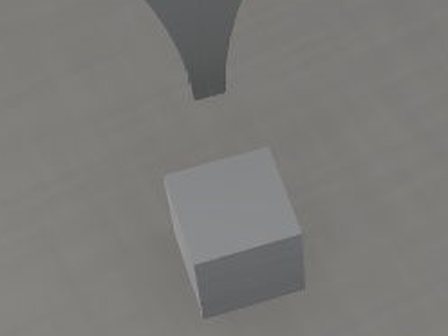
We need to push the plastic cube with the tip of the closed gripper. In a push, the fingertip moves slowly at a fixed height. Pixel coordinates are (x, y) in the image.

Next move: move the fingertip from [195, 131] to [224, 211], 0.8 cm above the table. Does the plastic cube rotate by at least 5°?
No.
